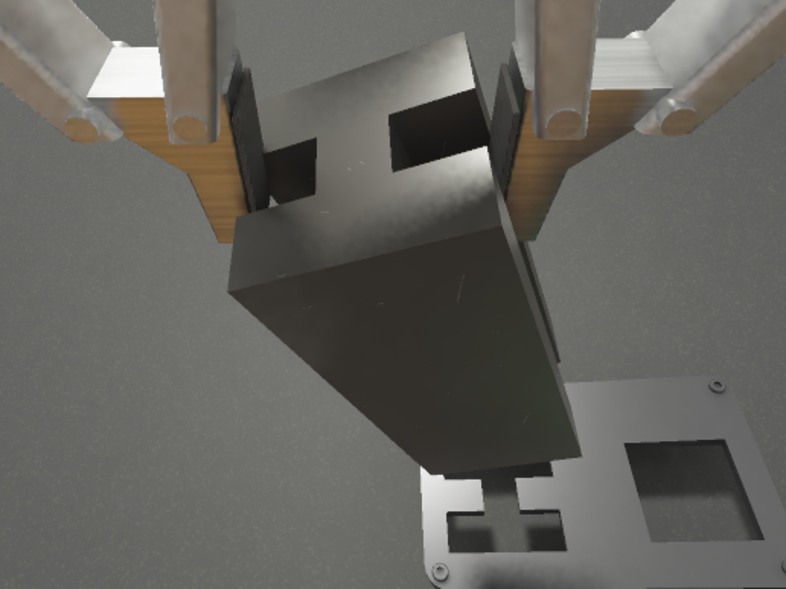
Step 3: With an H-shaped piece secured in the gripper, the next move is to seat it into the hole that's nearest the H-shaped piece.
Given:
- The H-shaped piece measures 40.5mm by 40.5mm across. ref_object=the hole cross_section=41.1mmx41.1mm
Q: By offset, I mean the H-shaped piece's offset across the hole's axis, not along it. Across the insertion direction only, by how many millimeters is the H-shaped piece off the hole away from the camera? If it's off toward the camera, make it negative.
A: -1.2 mm
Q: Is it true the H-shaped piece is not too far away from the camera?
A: Yes
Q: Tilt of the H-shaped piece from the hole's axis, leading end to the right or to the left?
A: Right
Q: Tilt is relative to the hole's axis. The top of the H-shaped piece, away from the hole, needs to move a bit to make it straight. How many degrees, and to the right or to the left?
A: 11° to the right
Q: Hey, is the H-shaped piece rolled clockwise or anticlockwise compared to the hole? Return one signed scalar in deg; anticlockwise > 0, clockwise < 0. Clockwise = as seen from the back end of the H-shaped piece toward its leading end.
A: 1
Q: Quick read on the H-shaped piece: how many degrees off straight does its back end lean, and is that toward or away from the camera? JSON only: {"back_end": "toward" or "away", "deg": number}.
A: {"back_end": "toward", "deg": 10}
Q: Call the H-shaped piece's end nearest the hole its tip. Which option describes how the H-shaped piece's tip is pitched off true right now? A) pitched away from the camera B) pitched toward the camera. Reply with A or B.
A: A
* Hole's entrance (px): x=499, y=494
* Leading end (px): x=493, y=395
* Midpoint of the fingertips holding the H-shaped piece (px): x=375, y=215
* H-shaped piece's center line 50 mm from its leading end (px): x=447, y=317
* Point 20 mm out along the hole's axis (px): x=500, y=472
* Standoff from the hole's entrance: 75.5 mm
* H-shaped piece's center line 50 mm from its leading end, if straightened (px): x=492, y=284
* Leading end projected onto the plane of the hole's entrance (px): x=493, y=496
